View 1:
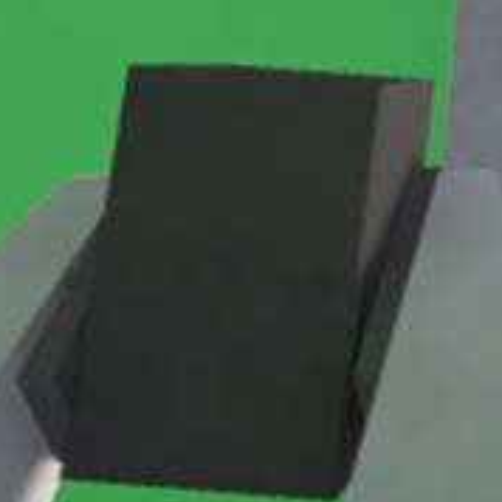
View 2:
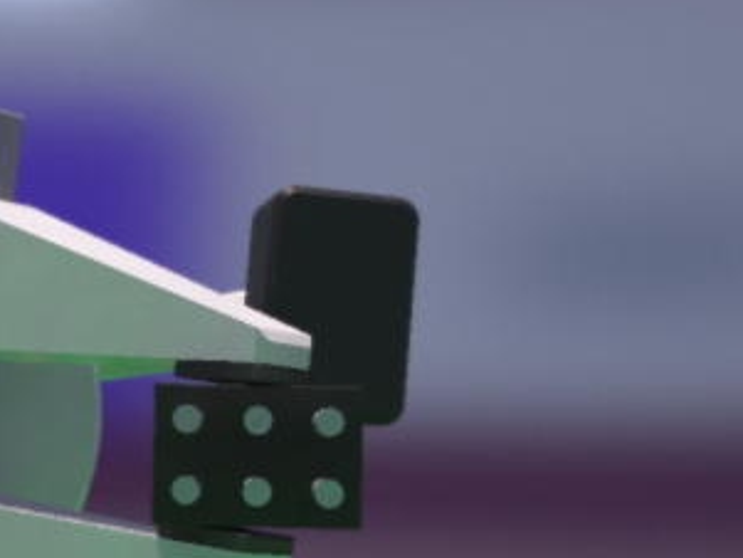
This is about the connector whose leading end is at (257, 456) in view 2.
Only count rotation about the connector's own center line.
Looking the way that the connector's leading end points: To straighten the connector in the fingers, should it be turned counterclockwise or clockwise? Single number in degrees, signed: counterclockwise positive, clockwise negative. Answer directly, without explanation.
5

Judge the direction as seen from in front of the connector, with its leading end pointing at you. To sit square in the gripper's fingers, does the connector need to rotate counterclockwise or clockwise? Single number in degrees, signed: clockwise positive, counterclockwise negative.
5

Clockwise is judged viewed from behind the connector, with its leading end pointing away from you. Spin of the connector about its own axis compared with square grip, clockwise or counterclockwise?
clockwise
